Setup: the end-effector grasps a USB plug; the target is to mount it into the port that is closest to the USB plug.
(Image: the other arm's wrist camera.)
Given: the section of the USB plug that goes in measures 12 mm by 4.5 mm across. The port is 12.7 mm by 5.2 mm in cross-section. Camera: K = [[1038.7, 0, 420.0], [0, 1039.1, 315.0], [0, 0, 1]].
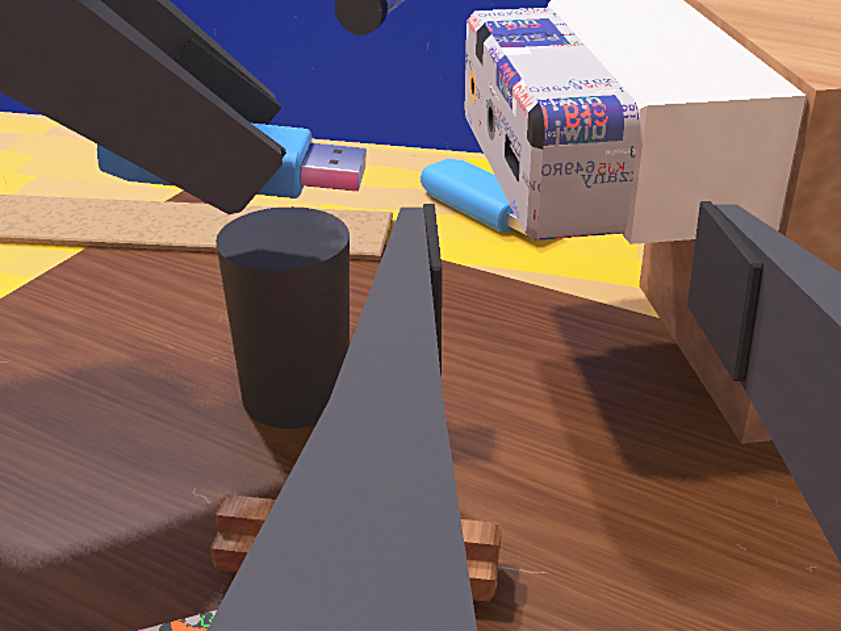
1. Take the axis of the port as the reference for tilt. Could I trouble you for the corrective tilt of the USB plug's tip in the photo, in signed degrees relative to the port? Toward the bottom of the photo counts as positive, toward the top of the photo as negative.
-9.6°
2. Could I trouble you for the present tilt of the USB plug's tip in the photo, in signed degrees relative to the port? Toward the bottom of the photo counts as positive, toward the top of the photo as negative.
+9.6°
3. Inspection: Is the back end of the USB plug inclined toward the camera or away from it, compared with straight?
The back end is inclined 10.1° away from the camera.
